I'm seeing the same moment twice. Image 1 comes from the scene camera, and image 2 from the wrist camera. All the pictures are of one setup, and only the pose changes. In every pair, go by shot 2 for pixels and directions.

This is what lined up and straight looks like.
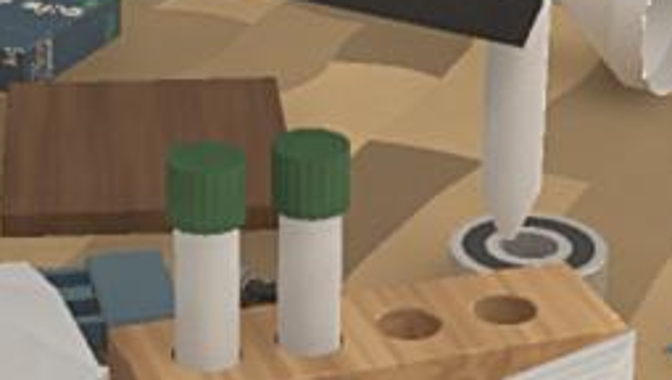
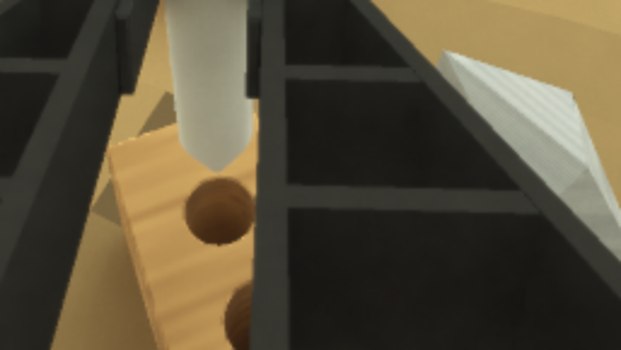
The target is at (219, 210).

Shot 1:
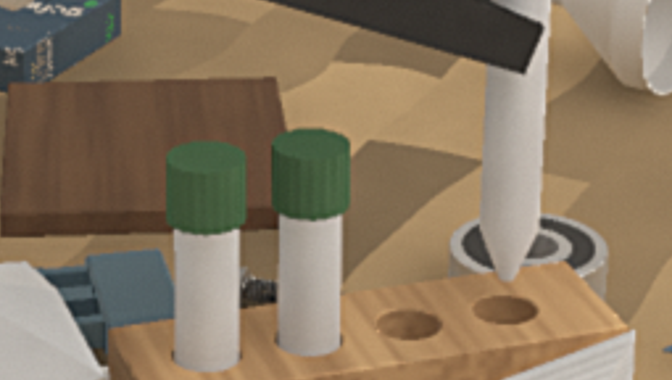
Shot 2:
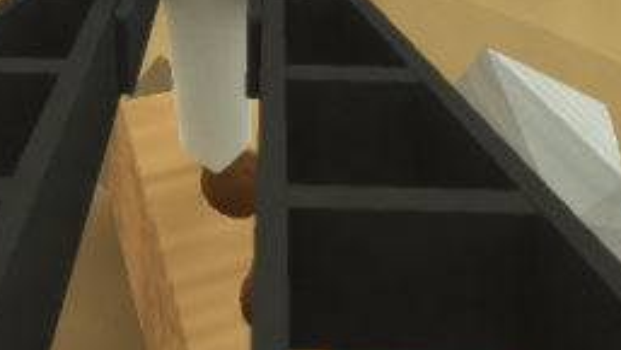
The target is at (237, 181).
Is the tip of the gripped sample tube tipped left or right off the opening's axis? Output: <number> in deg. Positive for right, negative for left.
10
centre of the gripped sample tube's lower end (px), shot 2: (217, 164)

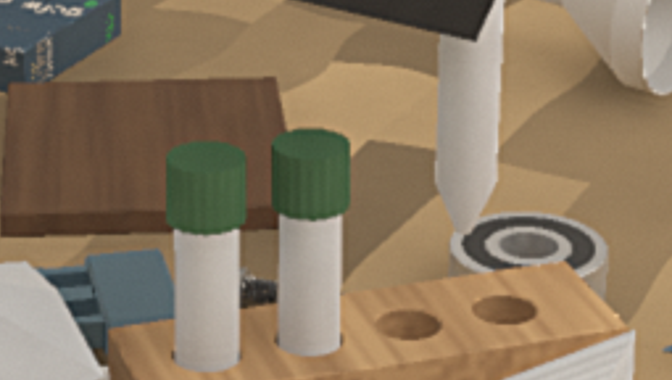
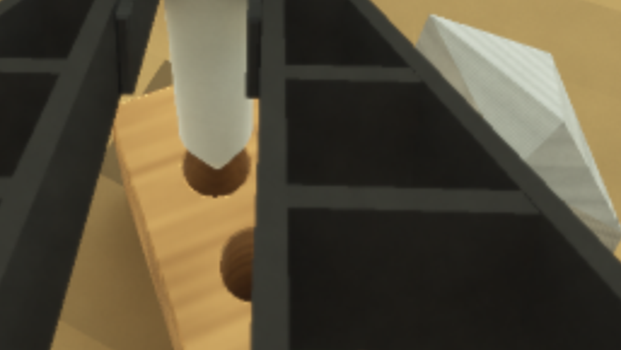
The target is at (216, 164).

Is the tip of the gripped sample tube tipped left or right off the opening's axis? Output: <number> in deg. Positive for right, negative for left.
0

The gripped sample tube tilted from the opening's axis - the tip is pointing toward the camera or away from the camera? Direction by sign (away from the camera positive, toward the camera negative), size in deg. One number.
0
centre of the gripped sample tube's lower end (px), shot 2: (217, 160)
